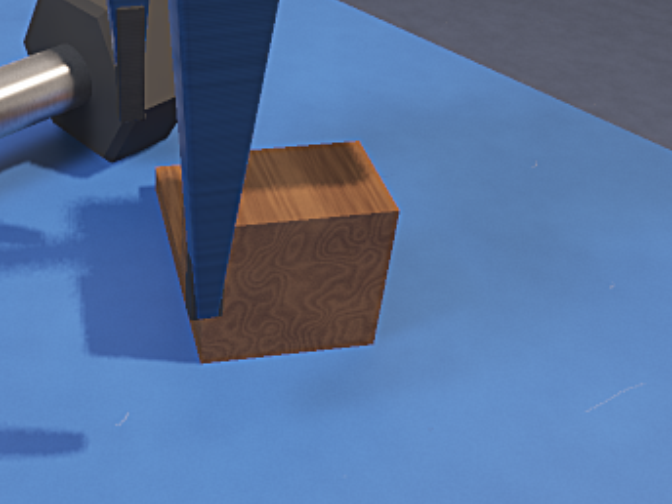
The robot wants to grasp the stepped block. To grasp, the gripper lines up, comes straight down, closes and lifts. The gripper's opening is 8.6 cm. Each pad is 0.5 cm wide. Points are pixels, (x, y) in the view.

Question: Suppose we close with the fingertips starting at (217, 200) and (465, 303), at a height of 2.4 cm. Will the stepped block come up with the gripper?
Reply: No.
